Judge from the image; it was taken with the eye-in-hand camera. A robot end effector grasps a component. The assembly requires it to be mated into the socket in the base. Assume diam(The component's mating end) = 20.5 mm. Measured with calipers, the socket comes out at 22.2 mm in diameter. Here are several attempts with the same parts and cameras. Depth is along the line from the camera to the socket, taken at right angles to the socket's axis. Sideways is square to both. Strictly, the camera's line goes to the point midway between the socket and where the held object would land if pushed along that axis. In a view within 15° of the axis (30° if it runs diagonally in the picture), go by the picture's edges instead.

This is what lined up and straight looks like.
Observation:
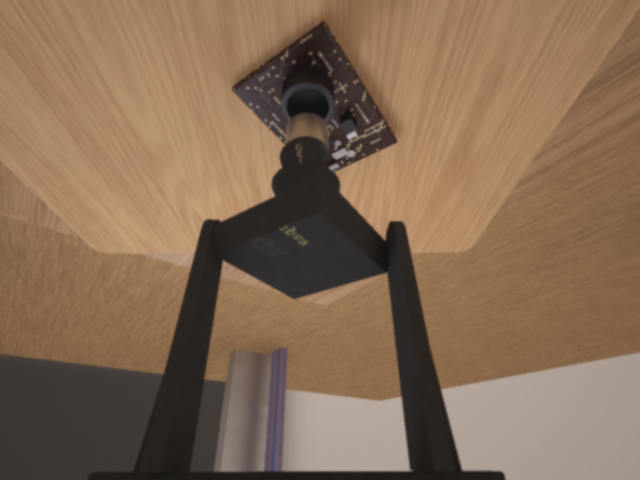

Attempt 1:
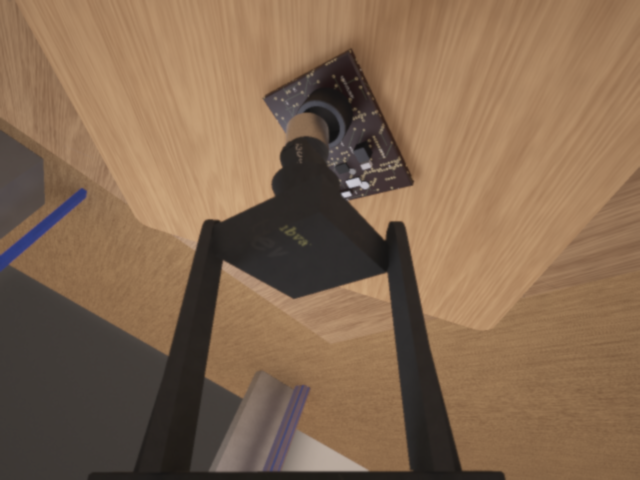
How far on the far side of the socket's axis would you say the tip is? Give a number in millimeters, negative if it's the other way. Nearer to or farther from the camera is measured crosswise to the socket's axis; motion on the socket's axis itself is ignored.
-5.1

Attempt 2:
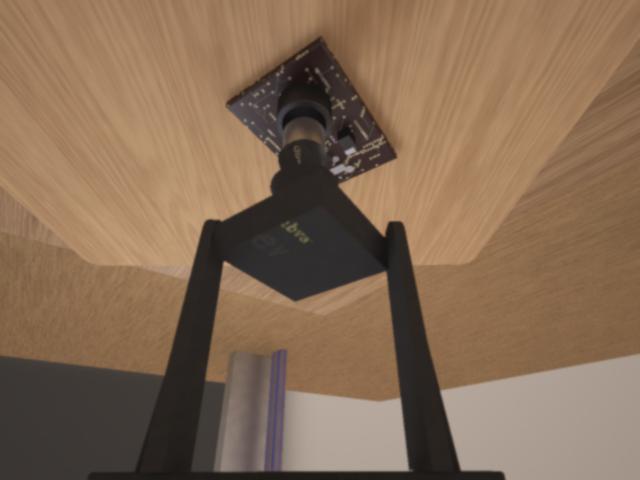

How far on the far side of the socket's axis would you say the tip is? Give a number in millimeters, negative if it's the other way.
2.1

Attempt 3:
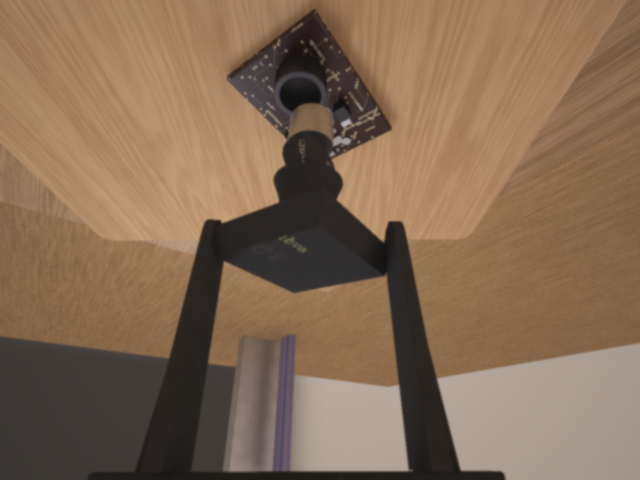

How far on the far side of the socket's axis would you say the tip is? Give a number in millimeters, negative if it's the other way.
-6.1

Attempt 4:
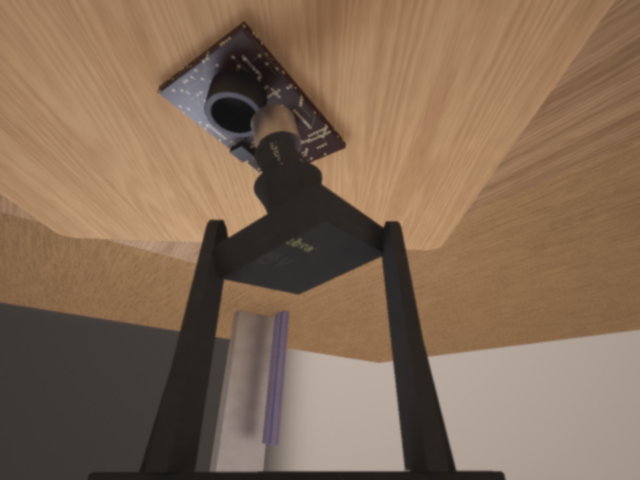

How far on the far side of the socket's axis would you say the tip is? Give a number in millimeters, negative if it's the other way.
-5.7

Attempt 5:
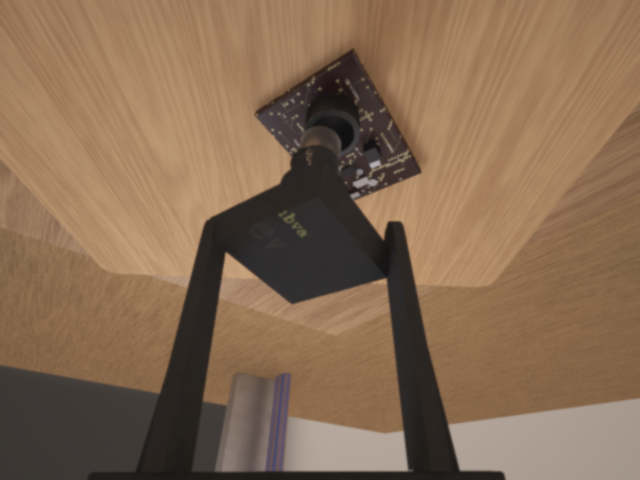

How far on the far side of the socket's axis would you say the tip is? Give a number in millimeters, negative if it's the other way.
4.4
